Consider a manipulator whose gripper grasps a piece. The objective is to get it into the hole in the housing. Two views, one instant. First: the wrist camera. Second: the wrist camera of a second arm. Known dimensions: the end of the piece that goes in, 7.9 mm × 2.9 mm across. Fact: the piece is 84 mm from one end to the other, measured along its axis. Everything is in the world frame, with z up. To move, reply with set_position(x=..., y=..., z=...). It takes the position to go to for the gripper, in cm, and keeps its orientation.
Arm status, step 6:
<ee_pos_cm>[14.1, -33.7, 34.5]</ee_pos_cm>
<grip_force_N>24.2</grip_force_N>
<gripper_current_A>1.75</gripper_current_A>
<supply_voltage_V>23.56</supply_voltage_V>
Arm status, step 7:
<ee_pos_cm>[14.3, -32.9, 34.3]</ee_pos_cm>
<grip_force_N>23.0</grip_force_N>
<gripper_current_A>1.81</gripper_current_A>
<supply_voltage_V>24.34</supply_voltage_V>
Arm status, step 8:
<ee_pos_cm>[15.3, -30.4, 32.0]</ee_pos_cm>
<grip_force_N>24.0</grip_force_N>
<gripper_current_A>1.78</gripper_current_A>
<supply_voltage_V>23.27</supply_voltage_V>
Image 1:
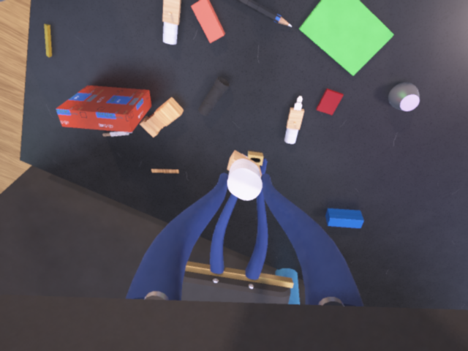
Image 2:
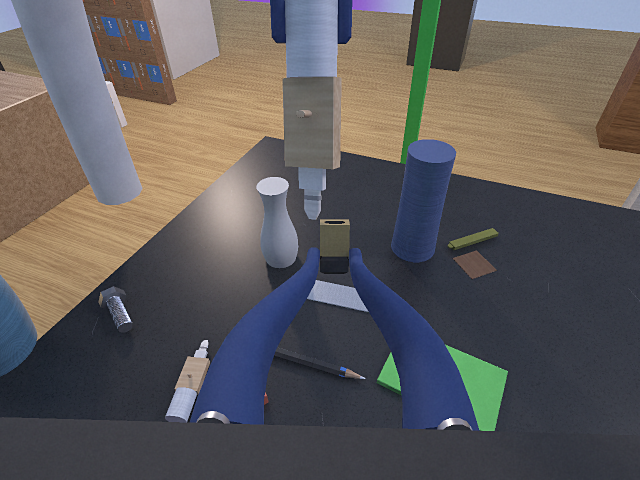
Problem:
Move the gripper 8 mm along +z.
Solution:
set_position(x=15.3, y=-30.4, z=32.8)

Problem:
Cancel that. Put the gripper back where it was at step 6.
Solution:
set_position(x=14.1, y=-33.7, z=34.5)
